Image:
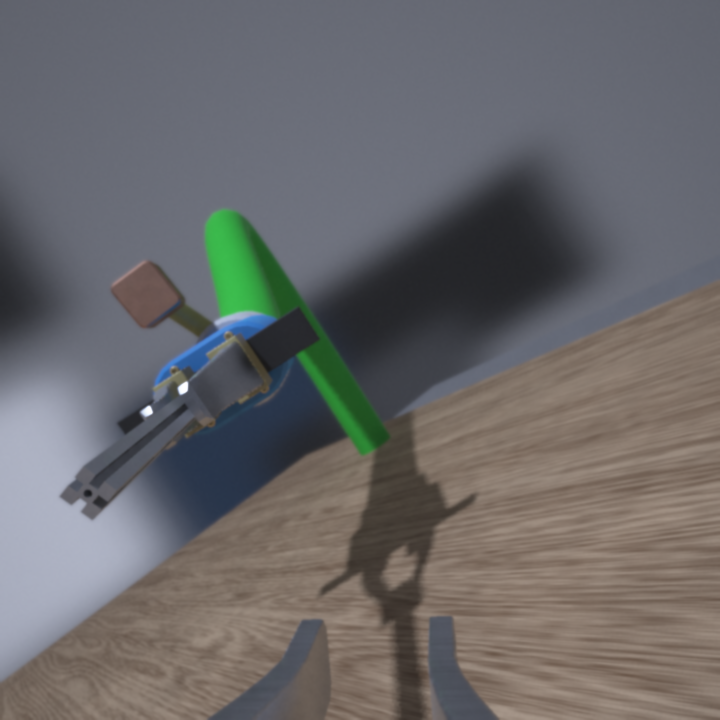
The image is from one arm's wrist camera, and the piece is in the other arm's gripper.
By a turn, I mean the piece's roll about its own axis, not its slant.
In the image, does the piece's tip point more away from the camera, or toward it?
Toward

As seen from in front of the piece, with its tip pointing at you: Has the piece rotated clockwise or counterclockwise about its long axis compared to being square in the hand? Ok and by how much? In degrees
Counterclockwise, 18.2°

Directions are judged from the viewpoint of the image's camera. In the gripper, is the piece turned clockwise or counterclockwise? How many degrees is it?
Counterclockwise, 18.2°
